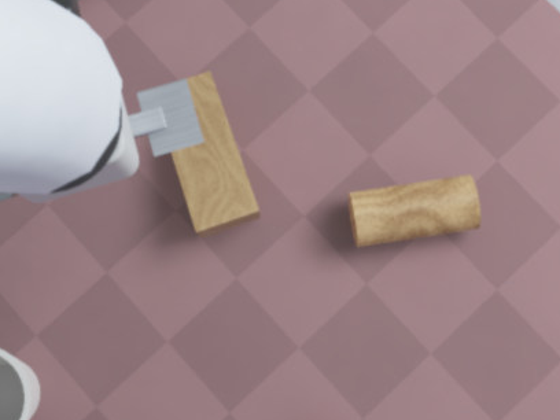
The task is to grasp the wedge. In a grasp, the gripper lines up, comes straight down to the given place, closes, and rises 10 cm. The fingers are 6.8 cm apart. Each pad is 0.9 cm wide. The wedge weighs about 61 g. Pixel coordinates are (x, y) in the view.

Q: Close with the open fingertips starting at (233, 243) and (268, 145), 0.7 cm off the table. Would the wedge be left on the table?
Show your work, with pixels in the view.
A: Way in: clear.
The fingers overlap it by 3.6 cm from their tips.
They meet a corner or a slope.
That's too steep for friction to hold.
Answer: Yes.
